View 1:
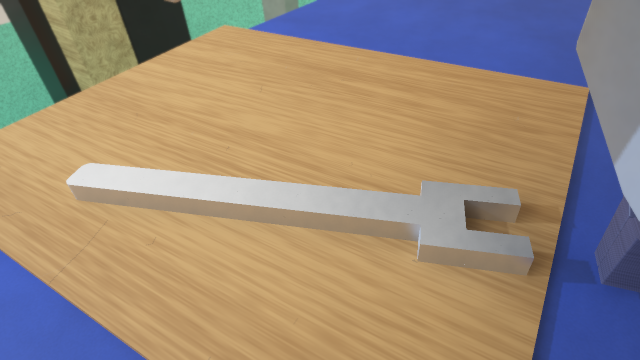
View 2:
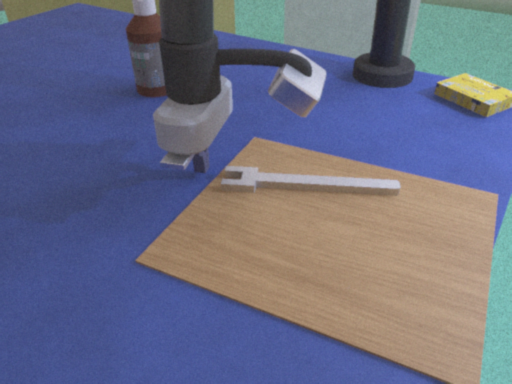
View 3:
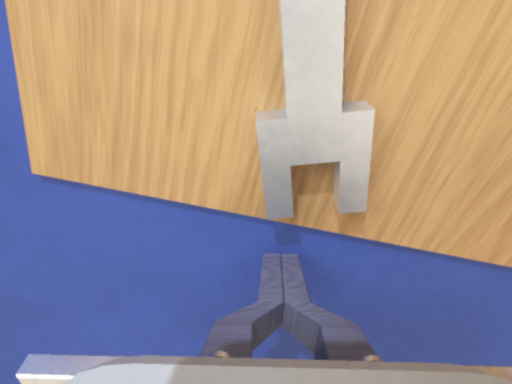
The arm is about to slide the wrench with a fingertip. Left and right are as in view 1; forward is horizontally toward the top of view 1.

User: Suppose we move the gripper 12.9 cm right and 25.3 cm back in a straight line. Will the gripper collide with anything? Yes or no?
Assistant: Yes
